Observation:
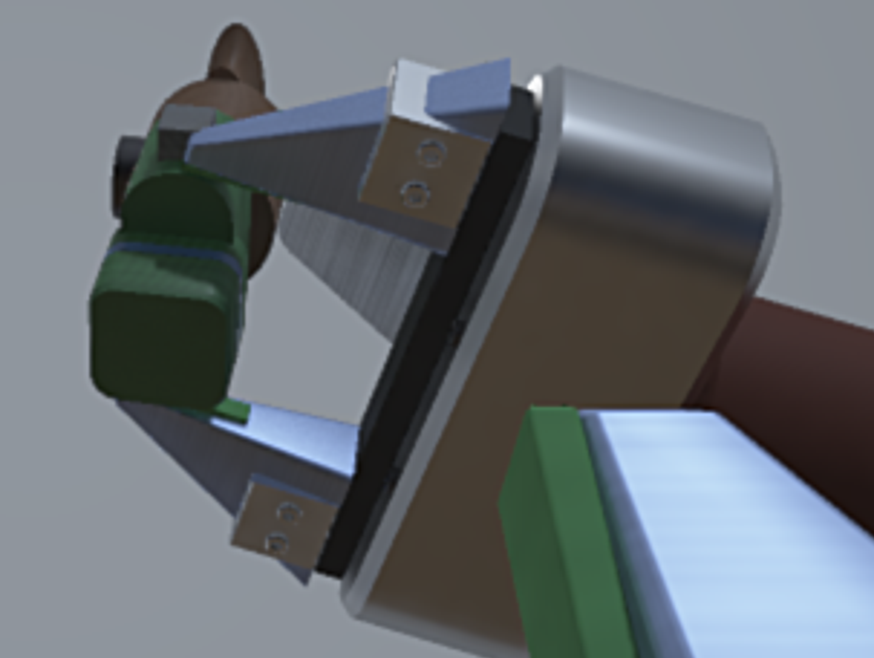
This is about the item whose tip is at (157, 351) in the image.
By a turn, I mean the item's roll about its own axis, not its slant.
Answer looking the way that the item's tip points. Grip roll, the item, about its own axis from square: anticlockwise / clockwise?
clockwise
